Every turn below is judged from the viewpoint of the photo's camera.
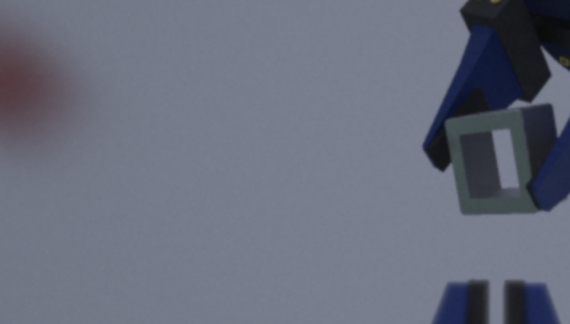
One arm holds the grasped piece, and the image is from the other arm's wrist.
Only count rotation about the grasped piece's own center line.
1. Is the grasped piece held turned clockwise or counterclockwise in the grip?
Counterclockwise
